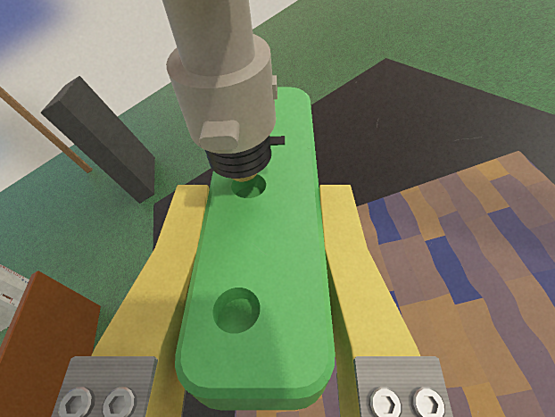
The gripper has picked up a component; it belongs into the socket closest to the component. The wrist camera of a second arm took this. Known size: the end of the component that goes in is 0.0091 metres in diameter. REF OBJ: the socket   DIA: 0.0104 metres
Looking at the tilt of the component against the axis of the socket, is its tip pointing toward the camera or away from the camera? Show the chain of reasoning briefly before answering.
Tip at (243, 170)
30 mm back along its center line: (222, 75)
If it were straight, that would be at (230, 71)
The difference has a component of 2.3 px toward the camera
At about 2.24 px/mm, that's 2.3 / 2.24 = 1.0 mm
Its rear end leans asin(1.0 / 30) = 2° that way, so its tip points away from the camera
Final answer: Away
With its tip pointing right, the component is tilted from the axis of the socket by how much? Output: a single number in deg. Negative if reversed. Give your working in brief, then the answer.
Tip at (243, 170)
30 mm back along its center line: (222, 75)
If it were straight, that would be at (230, 71)
The difference has a component of 7.8 px left
At about 4.58 px/mm, that's 7.8 / 4.58 = 1.7 mm
Its rear end leans asin(1.7 / 30) = 3° that way, so its tip points right
Final answer: 3
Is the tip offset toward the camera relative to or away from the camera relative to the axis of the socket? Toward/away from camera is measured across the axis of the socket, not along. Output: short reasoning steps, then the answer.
Tip at (243, 170), socket at (248, 185)
Gap along the axis ≈ 3.3 mm
Pushed straight in, it lands at (244, 178)
Its miss has a component of 7.1 px away from the camera
Scale that way ≈ 2.38 px/mm
Offset = 7.1 / 2.38 = 3.0 mm
Final answer: Away
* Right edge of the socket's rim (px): (266, 183)
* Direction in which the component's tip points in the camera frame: [0.05, 0.61, 0.79]
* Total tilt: 4 degrees
